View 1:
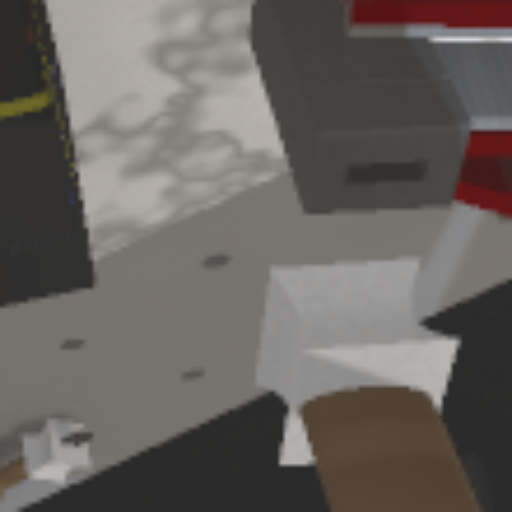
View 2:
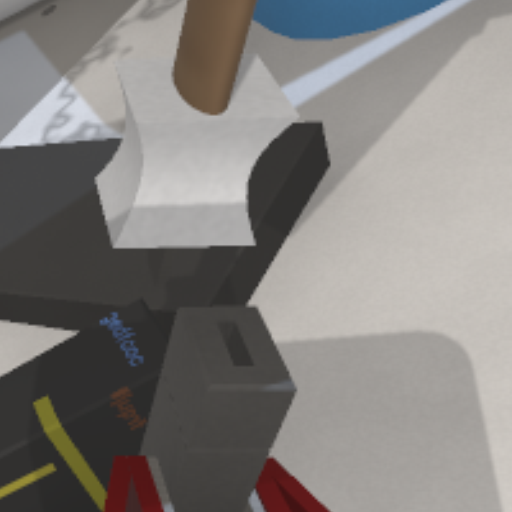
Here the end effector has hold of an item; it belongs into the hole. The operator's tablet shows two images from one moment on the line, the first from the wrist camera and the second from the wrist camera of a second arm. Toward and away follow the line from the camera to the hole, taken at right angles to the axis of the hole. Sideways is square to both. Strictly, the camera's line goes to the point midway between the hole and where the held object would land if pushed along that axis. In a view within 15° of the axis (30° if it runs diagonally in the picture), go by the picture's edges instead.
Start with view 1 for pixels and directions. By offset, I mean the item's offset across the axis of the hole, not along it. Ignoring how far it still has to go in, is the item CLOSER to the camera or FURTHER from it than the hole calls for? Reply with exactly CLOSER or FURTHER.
FURTHER

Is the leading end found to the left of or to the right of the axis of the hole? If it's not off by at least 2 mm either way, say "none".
Left

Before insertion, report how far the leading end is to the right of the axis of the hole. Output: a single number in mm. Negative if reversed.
-8

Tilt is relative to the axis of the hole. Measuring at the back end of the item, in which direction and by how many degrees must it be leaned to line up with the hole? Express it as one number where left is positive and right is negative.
+2°

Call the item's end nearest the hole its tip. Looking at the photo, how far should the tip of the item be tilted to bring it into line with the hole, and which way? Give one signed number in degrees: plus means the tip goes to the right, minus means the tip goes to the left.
2°
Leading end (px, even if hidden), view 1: (316, 276)
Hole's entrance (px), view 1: (386, 172)
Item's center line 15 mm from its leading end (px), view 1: (357, 384)
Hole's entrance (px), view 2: (234, 342)
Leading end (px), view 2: (154, 274)
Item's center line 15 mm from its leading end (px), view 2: (191, 118)
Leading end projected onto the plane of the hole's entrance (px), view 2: (146, 309)
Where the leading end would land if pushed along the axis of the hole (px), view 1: (308, 249)
